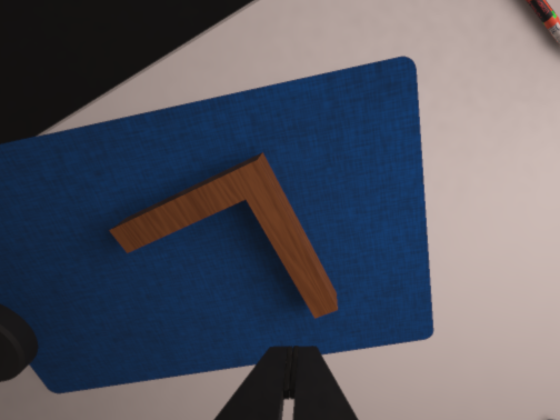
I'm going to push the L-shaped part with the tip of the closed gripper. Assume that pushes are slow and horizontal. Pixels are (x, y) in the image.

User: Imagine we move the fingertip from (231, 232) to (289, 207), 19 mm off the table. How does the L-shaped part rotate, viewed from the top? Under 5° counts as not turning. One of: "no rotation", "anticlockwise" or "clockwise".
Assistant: no rotation
